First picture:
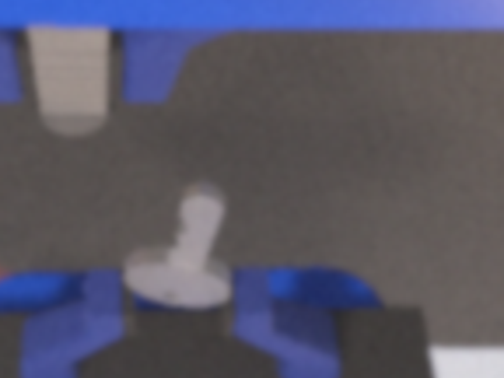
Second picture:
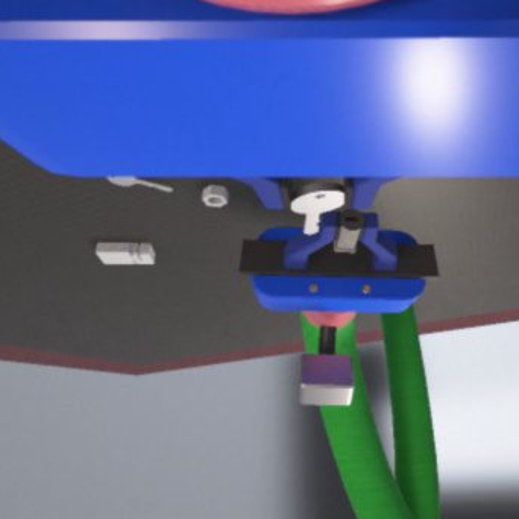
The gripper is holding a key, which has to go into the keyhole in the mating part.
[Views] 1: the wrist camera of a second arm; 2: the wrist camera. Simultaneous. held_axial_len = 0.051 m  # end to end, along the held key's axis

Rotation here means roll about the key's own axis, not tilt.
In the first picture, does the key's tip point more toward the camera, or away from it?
toward
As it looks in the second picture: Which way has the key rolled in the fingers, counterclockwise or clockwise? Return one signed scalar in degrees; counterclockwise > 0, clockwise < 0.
10
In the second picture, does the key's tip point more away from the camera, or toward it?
away
